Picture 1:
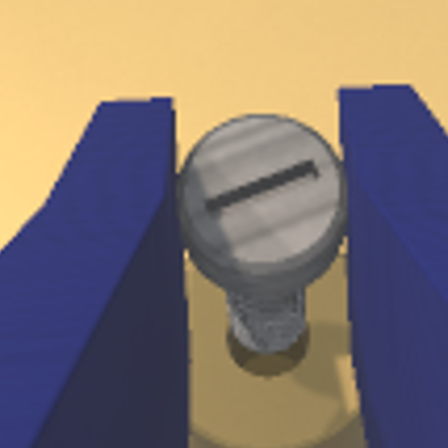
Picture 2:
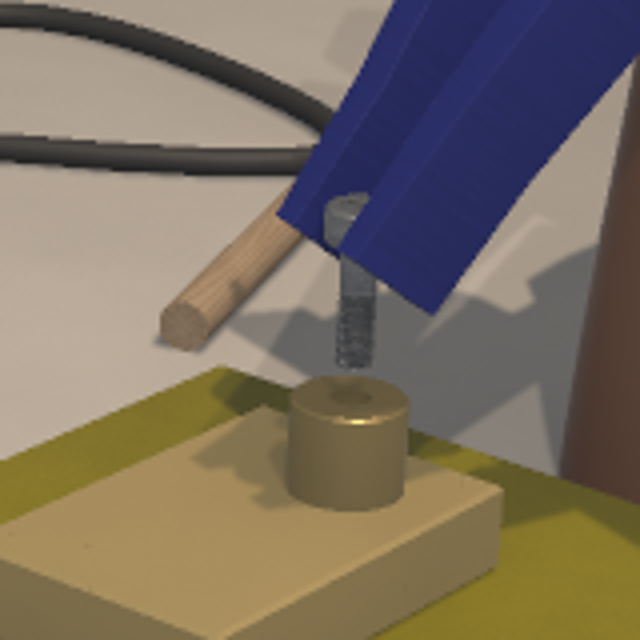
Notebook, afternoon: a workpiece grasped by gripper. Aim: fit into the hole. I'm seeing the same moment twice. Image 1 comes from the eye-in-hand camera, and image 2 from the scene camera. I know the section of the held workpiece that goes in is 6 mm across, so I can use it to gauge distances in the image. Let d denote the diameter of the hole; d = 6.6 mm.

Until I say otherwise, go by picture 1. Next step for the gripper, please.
It's lined up and straight, so push it straight in.
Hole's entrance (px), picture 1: (268, 337)
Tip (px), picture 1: (267, 317)
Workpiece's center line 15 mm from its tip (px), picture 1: (264, 247)
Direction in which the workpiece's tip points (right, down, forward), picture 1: [-0.03, 0.38, 0.92]
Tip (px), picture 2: (353, 363)
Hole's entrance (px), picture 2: (350, 397)
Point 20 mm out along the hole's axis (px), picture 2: (357, 275)
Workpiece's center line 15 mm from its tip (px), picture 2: (359, 272)
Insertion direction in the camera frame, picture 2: [-0.06, 0.92, 0.38]
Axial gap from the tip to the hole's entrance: 5 mm
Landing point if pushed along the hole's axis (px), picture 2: (351, 396)
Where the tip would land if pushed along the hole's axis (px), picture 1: (268, 340)
